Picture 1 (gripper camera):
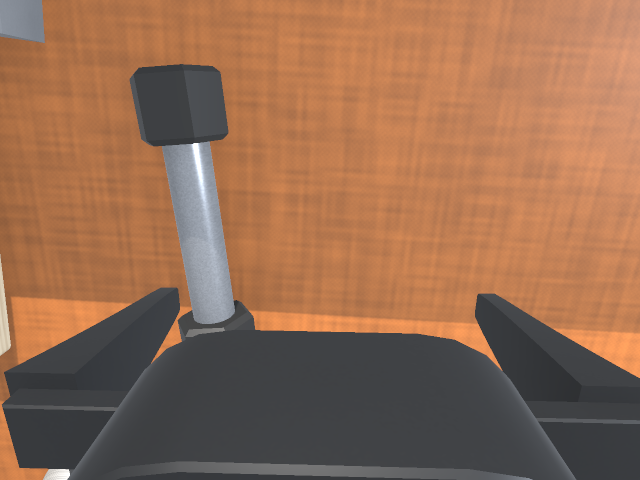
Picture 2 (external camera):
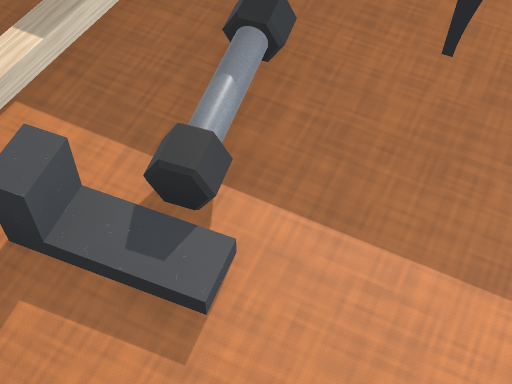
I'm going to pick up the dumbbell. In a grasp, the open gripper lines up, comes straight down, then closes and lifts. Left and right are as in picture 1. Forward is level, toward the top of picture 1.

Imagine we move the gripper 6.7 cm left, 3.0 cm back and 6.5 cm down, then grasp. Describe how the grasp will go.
The fingers miss it, and close on air.

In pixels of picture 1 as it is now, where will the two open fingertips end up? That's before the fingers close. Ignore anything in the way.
[105, 294] and [303, 298]

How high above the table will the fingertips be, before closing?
3.7 cm
